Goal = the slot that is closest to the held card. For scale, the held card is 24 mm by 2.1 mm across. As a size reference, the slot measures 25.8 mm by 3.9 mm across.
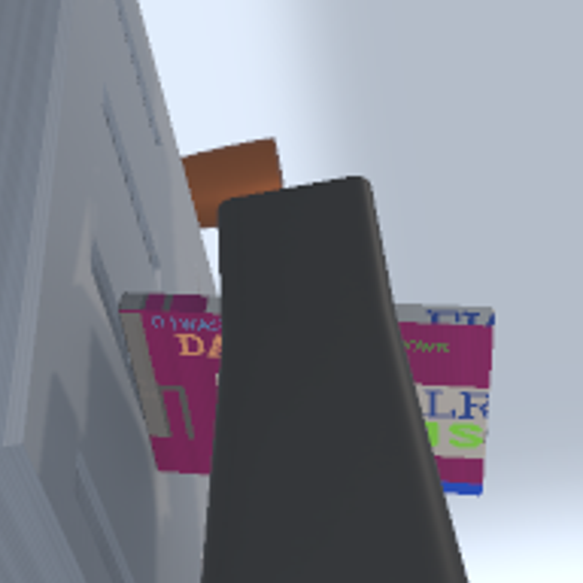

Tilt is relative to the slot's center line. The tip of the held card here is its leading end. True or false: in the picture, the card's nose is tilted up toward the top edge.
True
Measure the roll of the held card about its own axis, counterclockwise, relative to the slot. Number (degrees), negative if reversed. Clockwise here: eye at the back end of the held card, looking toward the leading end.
4
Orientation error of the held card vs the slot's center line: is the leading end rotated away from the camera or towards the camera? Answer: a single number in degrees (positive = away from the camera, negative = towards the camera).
4
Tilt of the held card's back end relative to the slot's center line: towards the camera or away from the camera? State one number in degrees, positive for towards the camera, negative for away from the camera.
4
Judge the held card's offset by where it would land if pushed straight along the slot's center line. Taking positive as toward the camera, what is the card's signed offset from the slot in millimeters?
+3 mm
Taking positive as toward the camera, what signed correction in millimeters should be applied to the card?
-3 mm
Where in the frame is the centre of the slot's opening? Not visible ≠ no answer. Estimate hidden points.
x=127, y=354
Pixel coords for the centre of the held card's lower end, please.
x=140, y=387
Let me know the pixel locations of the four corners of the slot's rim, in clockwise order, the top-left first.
x=94, y=242, x=158, y=427, x=157, y=454, x=92, y=269
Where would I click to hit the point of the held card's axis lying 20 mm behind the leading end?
x=352, y=400
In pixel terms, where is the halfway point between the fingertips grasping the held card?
x=326, y=355
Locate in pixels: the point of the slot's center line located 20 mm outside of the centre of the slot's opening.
x=331, y=321
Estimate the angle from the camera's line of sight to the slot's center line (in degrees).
79
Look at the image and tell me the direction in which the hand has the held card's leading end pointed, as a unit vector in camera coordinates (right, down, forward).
[-0.97, -0.05, 0.24]
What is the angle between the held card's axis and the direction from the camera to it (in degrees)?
76
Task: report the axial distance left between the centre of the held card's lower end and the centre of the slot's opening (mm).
1
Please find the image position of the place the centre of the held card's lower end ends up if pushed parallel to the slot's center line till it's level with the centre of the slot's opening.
x=126, y=389
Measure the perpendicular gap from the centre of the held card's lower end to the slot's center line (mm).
5
